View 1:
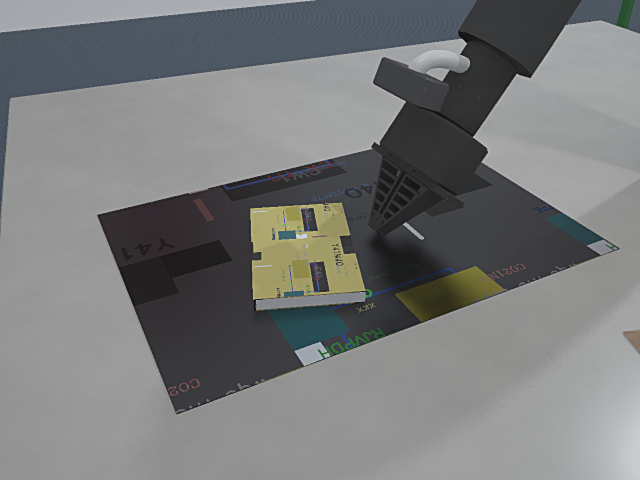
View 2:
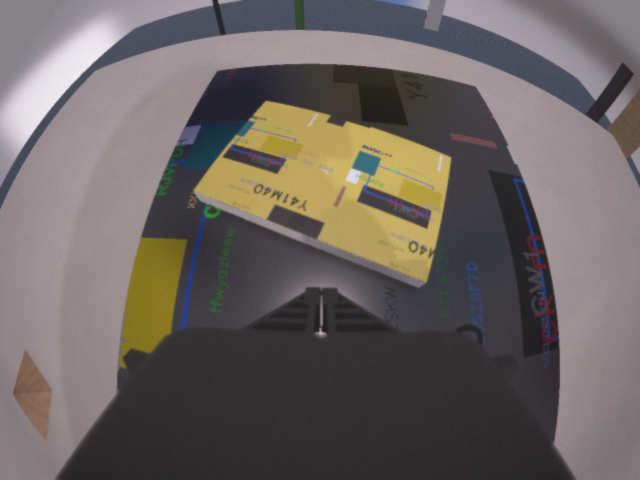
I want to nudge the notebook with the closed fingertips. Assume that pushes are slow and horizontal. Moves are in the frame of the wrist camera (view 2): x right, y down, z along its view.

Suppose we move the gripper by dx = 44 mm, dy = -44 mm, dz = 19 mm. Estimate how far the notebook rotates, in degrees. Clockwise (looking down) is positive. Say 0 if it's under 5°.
-27
